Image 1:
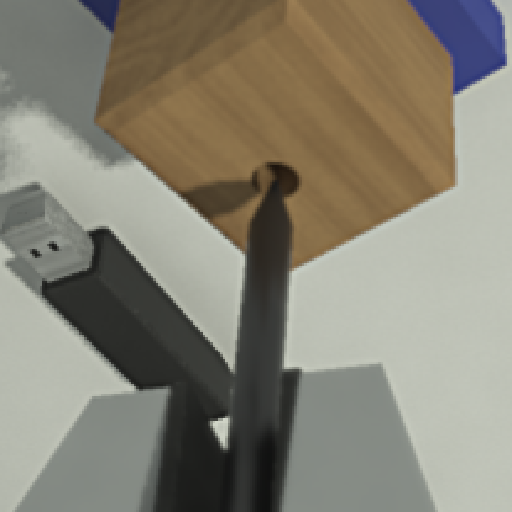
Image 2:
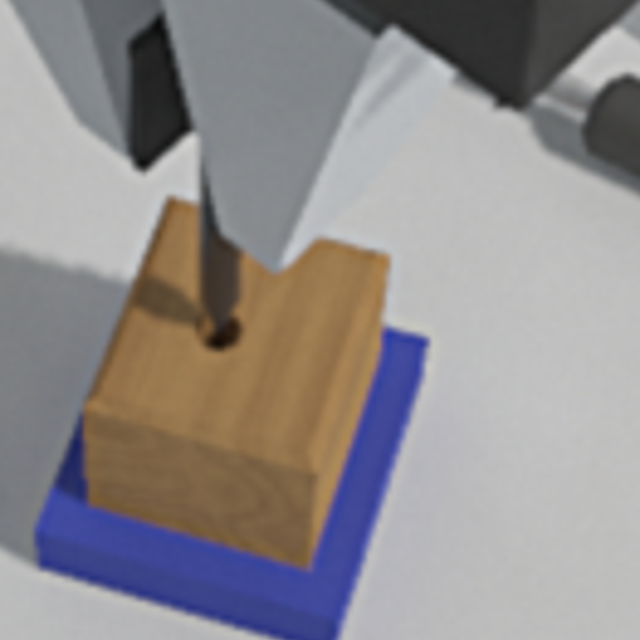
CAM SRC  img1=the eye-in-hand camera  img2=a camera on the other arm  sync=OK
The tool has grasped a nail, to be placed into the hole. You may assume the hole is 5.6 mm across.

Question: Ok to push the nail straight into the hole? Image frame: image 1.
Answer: Yes. It's lined up and straight, so guide it straight in.
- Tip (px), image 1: [275, 181]
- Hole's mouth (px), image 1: [275, 180]
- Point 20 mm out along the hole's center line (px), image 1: [264, 309]
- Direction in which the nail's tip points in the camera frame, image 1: [0.00, -0.82, 0.57]
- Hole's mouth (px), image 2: [218, 330]
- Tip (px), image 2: [218, 329]
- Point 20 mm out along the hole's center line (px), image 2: [221, 234]
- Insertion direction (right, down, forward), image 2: [0.03, 0.54, 0.84]
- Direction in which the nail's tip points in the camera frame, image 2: [0.03, 0.54, 0.84]
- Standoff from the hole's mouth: 0 mm
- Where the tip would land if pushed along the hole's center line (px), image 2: [218, 329]
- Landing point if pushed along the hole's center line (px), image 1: [275, 180]
